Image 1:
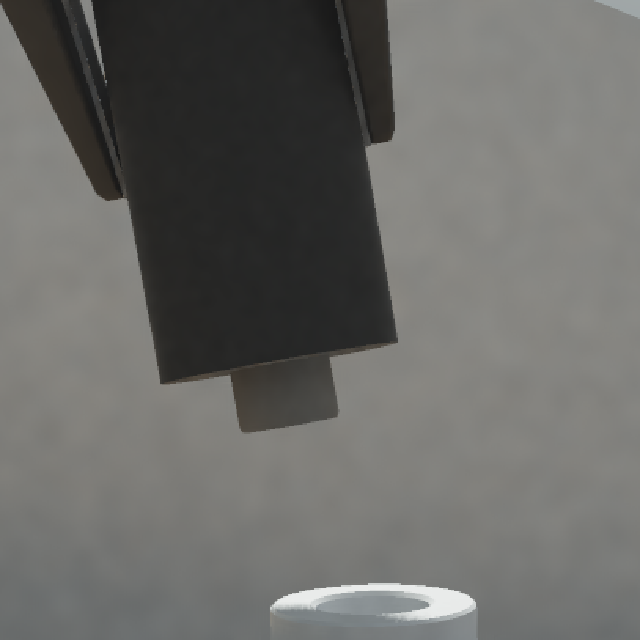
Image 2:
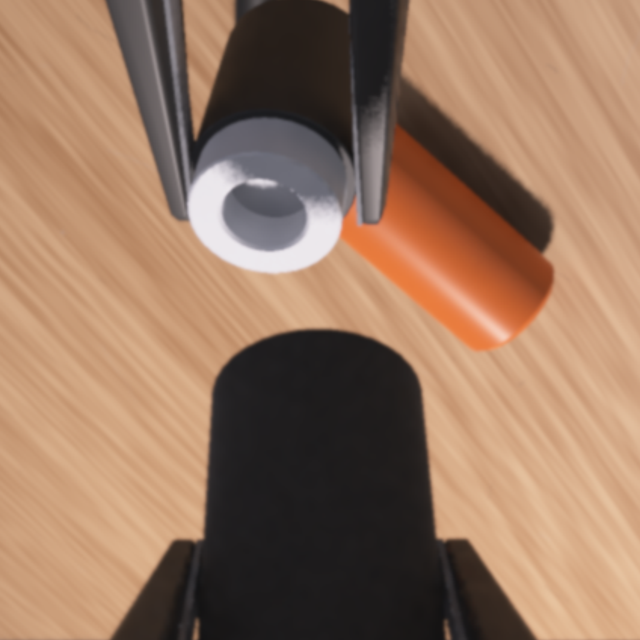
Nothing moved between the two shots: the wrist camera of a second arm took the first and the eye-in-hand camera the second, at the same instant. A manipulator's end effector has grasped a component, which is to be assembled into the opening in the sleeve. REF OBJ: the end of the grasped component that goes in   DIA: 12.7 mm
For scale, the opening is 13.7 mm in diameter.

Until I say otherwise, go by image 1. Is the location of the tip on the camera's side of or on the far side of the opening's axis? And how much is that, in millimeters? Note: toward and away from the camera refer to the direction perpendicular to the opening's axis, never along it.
10.9 mm to the far side
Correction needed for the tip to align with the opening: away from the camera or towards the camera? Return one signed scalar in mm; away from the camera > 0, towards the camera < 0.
-10.9
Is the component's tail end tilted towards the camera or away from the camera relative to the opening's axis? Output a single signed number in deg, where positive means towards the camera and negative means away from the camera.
-1.1
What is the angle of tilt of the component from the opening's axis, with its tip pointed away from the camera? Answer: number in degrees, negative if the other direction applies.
-1.1
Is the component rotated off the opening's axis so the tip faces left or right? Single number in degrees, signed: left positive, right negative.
-7.9
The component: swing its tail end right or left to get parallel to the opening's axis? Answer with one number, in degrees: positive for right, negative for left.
7.9
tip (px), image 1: [290, 425]
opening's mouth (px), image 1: [372, 602]
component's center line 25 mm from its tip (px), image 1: [255, 228]
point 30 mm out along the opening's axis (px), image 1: [364, 348]
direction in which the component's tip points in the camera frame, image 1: [0.17, 0.98, 0.06]
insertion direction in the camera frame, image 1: [0.04, 1.00, 0.08]
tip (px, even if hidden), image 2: [315, 361]
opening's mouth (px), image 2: [263, 216]
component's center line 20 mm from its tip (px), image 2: [317, 468]
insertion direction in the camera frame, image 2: [0.19, -0.73, 0.65]
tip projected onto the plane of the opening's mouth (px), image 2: [331, 266]
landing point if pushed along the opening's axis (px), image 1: [296, 587]
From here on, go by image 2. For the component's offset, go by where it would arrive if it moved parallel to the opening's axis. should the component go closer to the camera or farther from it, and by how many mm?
closer to the camera, 7.6 mm
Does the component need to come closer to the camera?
Yes.
